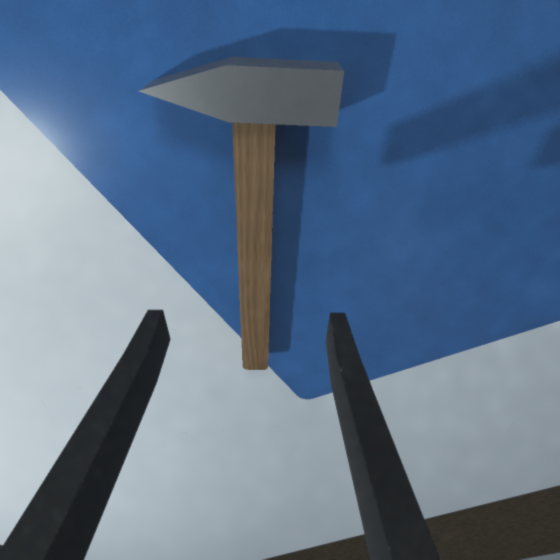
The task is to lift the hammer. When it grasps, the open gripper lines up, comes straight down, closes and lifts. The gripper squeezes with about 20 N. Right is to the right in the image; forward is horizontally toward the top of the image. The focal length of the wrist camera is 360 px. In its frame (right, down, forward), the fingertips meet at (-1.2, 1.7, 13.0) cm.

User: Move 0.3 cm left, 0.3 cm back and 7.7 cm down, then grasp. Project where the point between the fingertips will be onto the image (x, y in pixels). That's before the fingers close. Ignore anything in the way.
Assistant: (253, 225)

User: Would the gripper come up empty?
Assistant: No.

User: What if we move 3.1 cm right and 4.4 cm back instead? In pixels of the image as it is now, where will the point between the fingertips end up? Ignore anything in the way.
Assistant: (323, 395)

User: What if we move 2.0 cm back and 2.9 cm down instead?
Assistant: (254, 310)
